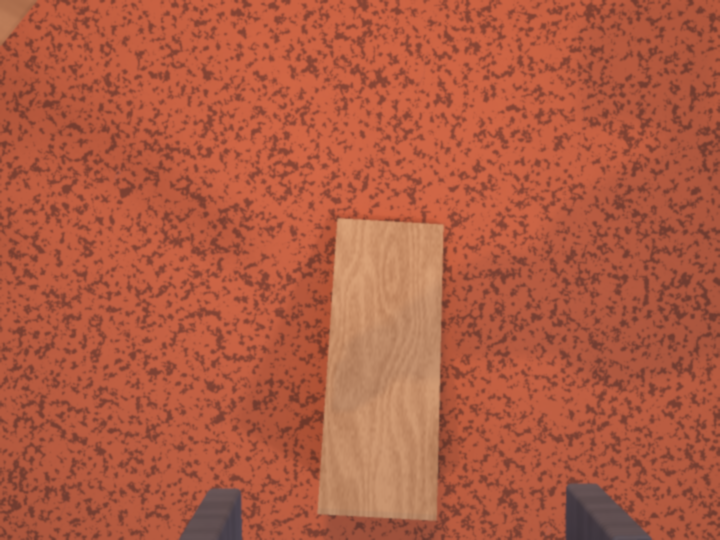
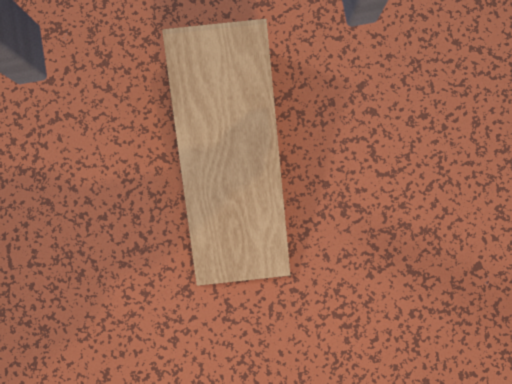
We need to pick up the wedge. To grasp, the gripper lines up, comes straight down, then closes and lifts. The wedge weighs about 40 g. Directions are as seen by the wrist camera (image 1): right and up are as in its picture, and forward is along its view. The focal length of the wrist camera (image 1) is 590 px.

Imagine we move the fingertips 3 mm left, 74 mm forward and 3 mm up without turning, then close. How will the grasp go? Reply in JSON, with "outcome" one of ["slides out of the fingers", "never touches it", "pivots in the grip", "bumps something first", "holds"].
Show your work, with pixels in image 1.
Open fingertips: [274, 421] and [484, 419]
Their height above the table: 13 mm
Way in: clear.
The fingers overlap it by 13 mm from their tips.
Width at the pads: 39 mm
Once gripped, the pads press on it head-on.
Weight: about 40 g
Center of mass: [381, 394], 9 mm horizontally from the middle of where it's gripped
The pads can hold that.
Answer: {"outcome": "holds"}
